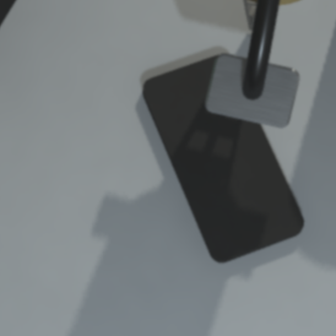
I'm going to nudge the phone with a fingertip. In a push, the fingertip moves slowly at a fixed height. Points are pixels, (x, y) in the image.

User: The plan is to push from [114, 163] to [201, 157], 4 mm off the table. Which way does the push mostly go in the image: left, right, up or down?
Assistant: right

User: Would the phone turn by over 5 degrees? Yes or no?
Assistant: No
